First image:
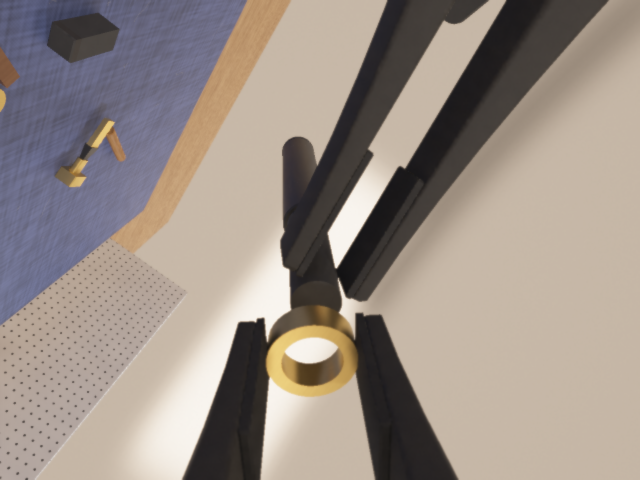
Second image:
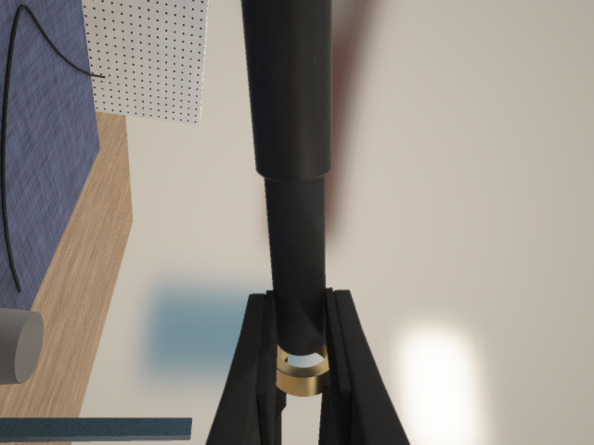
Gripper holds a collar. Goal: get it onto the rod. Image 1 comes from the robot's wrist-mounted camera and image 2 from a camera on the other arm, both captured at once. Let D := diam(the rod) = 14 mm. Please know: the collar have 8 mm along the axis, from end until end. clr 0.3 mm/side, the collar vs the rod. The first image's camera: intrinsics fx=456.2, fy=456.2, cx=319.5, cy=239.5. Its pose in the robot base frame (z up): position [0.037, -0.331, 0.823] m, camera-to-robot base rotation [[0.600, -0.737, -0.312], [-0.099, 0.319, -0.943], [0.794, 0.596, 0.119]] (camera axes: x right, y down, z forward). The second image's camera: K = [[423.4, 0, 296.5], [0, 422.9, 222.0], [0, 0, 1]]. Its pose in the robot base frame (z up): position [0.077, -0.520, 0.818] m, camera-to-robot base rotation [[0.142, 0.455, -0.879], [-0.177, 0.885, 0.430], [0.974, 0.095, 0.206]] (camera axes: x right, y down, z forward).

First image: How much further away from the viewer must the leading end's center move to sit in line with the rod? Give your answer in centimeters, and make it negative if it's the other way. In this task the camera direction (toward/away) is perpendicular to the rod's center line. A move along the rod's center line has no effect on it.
-0.4

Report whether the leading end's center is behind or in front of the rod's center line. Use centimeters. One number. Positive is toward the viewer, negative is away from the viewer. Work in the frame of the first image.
-0.4

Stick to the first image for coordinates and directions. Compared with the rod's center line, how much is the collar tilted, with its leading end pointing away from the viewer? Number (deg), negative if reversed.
-0.5
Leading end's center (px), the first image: (310, 340)
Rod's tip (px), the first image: (316, 303)
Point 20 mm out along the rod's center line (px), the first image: (322, 353)
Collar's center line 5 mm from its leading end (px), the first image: (311, 353)
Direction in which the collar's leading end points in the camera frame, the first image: [-0.07, -0.45, 0.89]
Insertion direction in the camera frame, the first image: [-0.08, -0.44, 0.89]
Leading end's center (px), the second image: (303, 349)
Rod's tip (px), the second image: (301, 337)
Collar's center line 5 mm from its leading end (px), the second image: (304, 360)
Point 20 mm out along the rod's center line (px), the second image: (303, 387)
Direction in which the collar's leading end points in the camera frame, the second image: [-0.04, -0.88, -0.48]
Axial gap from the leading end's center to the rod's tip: 0.9 cm
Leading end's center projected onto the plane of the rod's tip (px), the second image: (302, 325)
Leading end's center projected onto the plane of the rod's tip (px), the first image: (308, 318)
